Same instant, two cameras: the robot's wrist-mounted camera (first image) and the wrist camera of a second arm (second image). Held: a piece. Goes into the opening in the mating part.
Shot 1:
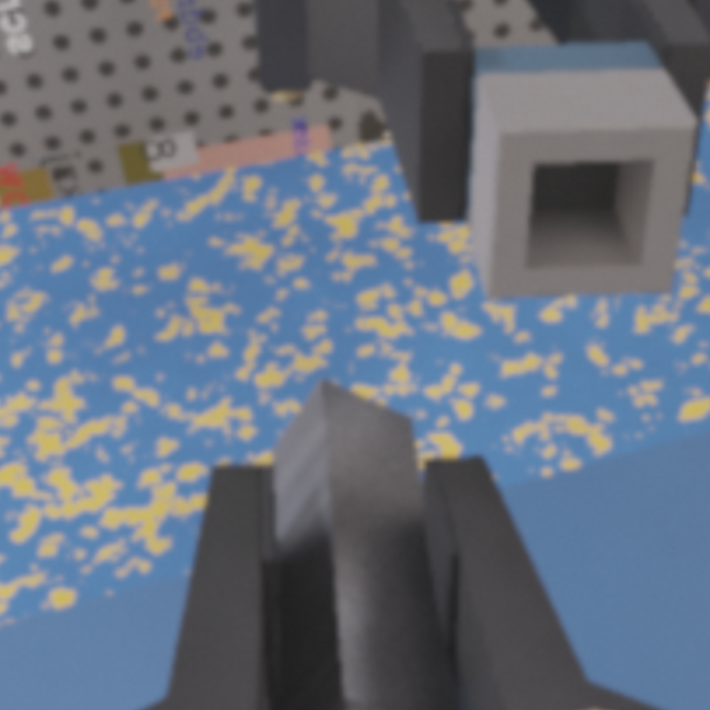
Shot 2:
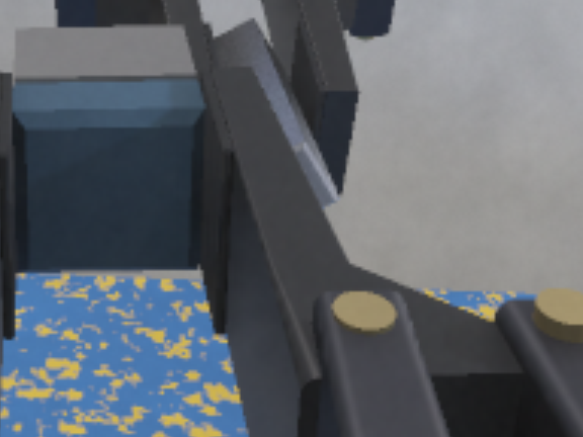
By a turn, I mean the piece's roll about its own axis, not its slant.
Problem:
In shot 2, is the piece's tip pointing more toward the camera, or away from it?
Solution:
Toward

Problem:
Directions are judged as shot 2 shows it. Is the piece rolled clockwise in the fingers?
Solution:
No

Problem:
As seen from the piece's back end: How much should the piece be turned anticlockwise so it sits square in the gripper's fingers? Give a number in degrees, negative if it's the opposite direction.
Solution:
30.2

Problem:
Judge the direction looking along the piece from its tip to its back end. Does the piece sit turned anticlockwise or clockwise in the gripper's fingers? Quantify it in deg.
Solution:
Anticlockwise, 30.2 degrees

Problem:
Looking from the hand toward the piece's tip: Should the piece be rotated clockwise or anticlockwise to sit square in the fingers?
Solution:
Anticlockwise
